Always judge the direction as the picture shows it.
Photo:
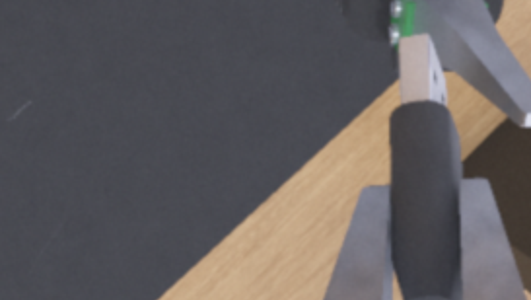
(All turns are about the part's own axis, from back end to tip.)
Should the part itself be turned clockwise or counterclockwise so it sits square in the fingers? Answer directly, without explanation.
clockwise
